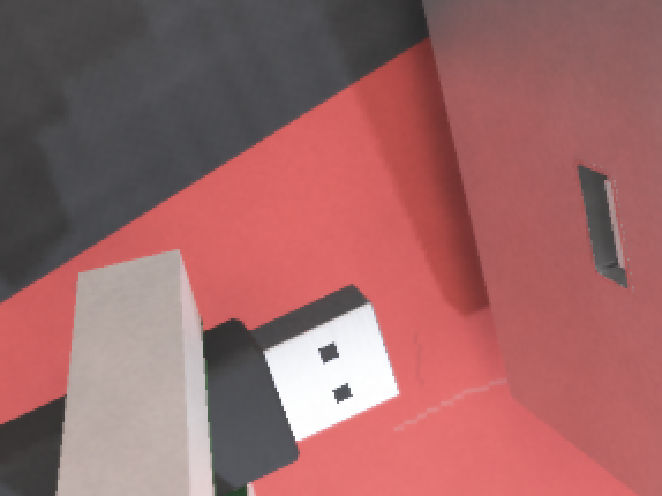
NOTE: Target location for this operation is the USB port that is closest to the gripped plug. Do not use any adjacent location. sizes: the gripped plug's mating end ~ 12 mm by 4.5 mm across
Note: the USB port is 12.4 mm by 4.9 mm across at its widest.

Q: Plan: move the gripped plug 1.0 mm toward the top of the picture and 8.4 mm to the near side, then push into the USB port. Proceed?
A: No. Tilt the gripped plug's tail end 4° to the near side, pivoting on its leading end. Roll it 4° counterclockwise, as seen from its tail end. Then make that move, and guide it straight in.

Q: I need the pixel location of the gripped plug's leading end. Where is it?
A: [377, 338]

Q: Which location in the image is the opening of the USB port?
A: [603, 226]

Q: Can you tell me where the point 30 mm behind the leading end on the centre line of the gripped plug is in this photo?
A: [108, 462]

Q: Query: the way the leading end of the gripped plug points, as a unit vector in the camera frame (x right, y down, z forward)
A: [0.91, -0.41, 0.03]

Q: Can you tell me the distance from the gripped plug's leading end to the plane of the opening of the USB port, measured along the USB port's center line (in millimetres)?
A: 22.5 mm

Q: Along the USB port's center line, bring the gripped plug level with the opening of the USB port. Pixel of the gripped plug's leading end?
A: [570, 252]

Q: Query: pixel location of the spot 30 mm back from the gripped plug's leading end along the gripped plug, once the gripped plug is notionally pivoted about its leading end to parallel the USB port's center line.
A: [107, 458]
